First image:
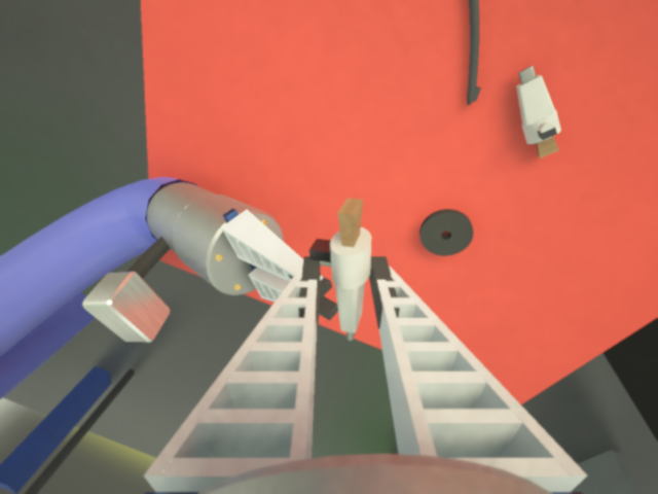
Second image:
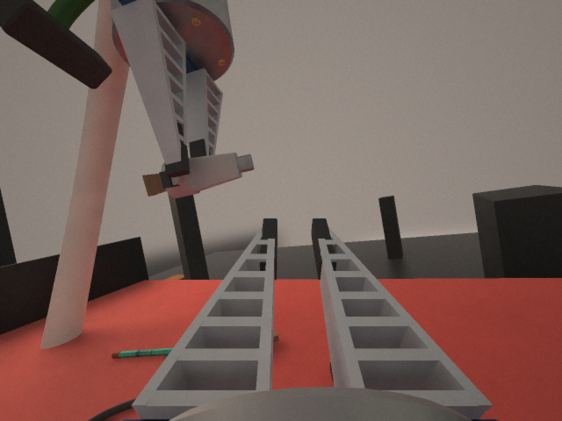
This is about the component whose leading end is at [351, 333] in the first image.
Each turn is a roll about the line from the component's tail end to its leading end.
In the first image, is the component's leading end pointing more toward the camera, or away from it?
Away
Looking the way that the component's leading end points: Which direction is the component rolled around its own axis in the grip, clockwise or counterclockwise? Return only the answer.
Clockwise
